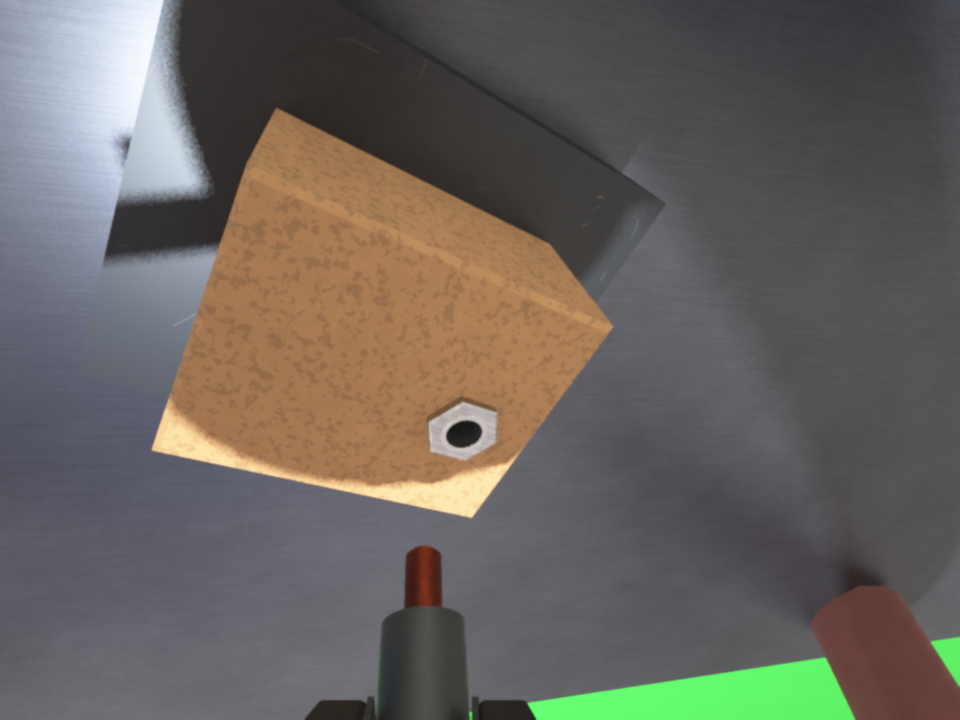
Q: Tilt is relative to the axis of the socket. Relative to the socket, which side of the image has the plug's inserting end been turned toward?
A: Right
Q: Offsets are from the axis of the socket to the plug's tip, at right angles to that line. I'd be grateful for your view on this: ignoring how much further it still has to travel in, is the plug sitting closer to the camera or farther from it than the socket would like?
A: farther
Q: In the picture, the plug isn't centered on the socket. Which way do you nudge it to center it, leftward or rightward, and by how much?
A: Rightward, 10.0 mm
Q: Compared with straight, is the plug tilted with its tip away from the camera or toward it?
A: It's tilted with its tip toward the camera.
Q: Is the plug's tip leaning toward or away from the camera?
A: It's leaning toward the camera.
